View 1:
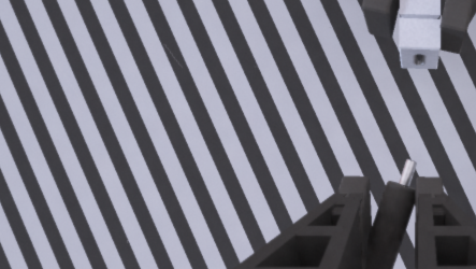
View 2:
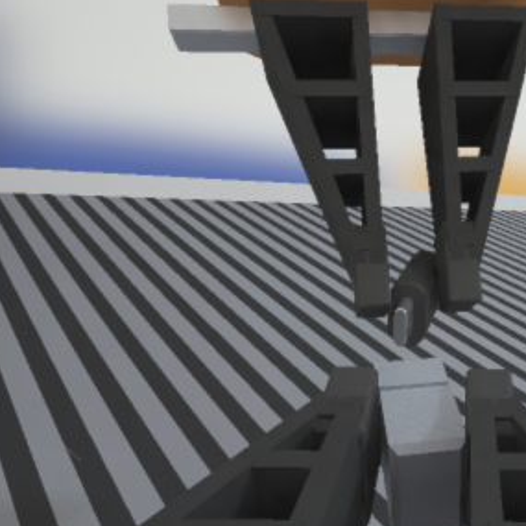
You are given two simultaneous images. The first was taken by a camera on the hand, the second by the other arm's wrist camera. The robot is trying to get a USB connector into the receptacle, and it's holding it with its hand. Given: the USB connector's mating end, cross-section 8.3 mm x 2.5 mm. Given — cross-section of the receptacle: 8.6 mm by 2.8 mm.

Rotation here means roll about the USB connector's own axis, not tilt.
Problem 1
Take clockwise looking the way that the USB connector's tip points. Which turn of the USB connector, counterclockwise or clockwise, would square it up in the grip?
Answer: Clockwise
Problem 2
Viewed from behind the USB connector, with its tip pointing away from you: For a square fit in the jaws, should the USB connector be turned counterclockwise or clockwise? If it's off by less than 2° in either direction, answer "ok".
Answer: Clockwise
